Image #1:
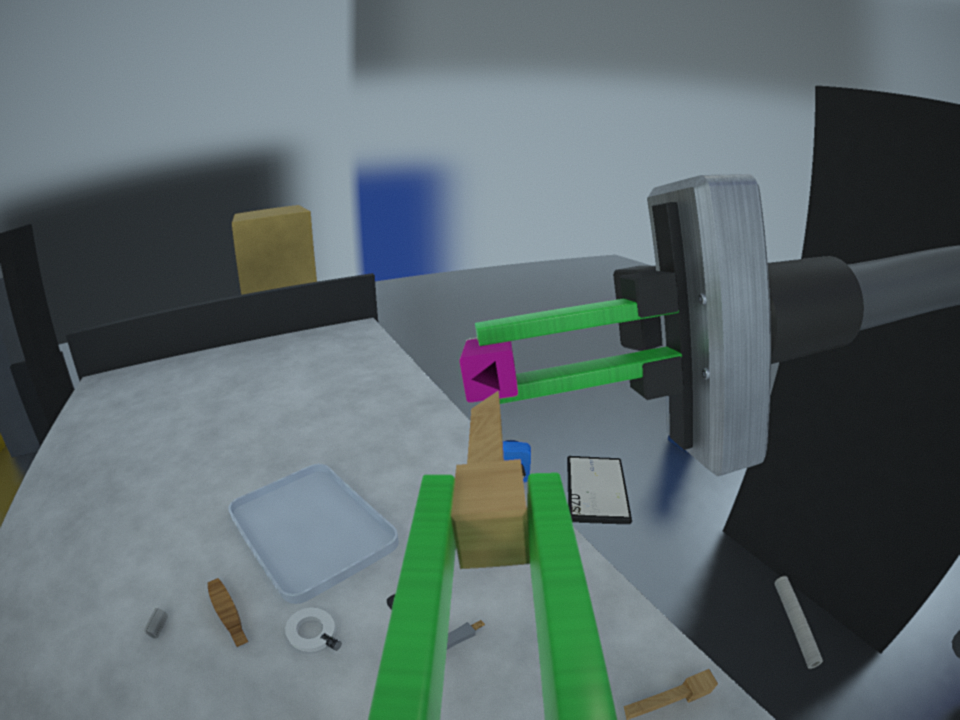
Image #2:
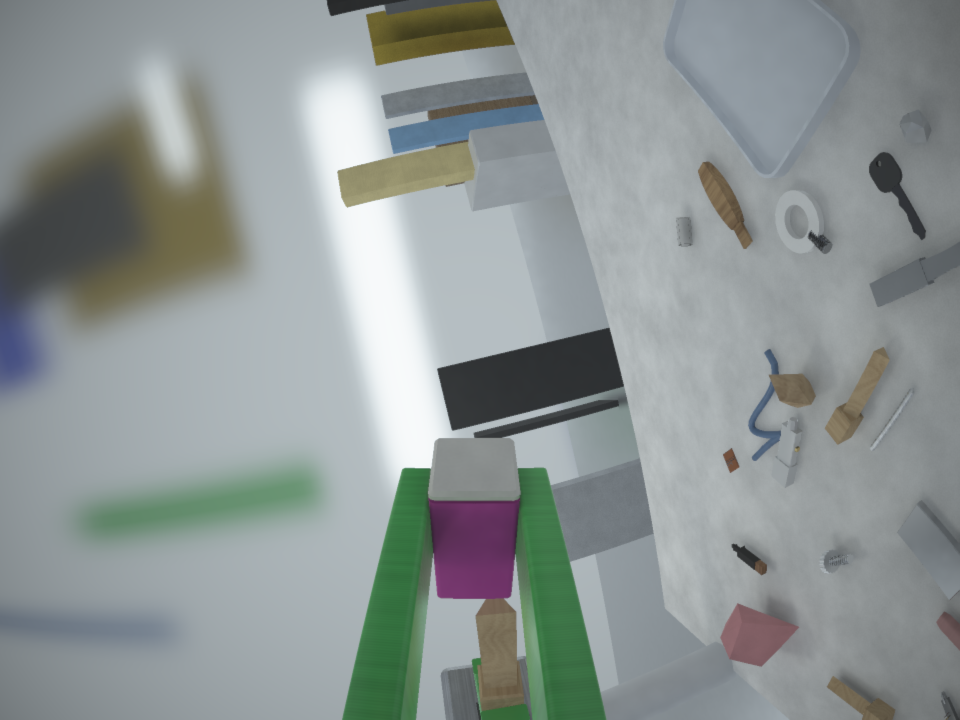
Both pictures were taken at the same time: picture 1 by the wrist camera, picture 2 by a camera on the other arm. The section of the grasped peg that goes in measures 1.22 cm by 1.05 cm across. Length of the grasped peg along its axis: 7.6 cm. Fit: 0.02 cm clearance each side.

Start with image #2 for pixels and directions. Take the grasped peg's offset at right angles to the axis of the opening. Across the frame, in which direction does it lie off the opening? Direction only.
right

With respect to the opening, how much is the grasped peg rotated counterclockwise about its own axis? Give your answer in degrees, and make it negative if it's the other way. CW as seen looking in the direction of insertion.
-3

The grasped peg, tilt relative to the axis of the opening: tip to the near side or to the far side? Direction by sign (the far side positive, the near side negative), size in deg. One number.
1

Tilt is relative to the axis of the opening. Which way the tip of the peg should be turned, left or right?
It should be turned to the right.

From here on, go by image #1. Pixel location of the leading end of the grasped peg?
(490, 407)

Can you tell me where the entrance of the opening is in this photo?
(488, 377)

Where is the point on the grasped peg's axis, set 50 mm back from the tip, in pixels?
(491, 481)

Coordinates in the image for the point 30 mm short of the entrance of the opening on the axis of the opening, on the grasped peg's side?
(486, 401)

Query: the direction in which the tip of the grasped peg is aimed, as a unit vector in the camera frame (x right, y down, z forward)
[0.03, -0.31, 0.95]

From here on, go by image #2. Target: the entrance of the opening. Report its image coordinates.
(474, 568)

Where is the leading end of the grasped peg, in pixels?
(494, 604)

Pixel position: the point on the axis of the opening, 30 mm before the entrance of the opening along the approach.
(474, 624)

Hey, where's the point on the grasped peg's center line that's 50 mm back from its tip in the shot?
(499, 676)

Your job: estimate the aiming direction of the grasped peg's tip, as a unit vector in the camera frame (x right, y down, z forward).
[-0.07, -0.91, -0.41]

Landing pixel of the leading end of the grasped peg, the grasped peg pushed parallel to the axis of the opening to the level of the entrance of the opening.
(496, 568)

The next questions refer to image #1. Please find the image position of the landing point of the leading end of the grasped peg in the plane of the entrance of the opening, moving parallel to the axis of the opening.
(491, 391)
